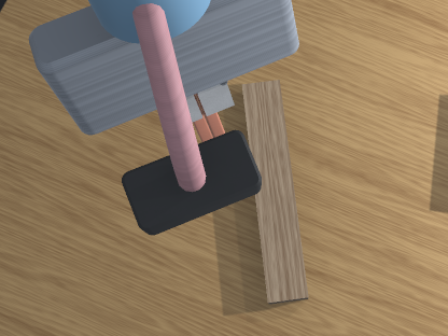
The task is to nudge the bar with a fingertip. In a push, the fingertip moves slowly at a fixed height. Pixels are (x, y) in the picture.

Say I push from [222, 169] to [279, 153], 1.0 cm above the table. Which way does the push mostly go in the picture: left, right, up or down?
right

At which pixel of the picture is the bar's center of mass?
[274, 189]

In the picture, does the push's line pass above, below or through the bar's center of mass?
Above it

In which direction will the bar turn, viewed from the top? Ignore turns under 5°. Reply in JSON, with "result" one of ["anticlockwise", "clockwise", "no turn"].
{"result": "clockwise"}
